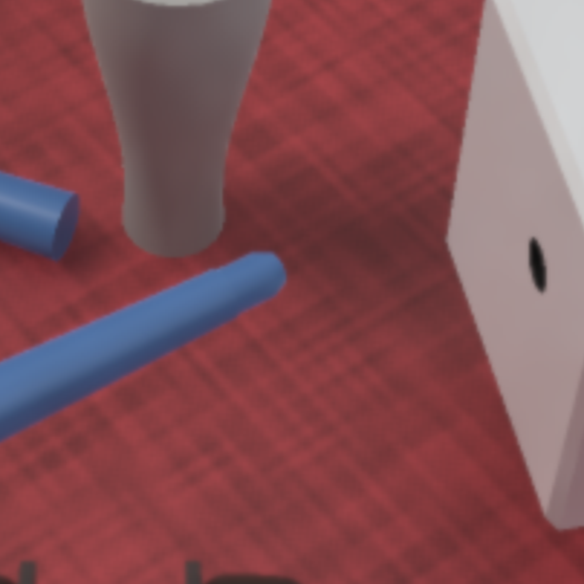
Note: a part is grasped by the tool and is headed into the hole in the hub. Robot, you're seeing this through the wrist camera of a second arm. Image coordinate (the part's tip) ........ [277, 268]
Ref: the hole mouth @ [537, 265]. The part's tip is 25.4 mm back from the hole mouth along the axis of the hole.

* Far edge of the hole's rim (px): [529, 266]
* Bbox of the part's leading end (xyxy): [267, 253, 286, 283]
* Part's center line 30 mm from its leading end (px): [13, 395]
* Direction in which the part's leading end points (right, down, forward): [0.86, -0.42, 0.29]
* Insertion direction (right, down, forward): [0.98, -0.17, 0.09]
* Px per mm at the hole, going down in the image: 10.1
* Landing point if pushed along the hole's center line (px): [524, 225]

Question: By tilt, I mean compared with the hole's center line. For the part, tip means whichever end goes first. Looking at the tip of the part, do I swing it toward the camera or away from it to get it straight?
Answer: Toward

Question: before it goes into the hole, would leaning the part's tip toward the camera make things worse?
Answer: no

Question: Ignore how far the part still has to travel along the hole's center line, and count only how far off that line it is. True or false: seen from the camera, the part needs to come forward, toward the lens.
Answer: True

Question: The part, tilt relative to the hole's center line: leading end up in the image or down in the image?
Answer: Up

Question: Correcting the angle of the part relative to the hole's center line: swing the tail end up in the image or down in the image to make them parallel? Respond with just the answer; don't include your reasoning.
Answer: Up

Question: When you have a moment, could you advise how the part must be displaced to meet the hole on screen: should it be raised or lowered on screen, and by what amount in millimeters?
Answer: Lowered, 4.1 mm
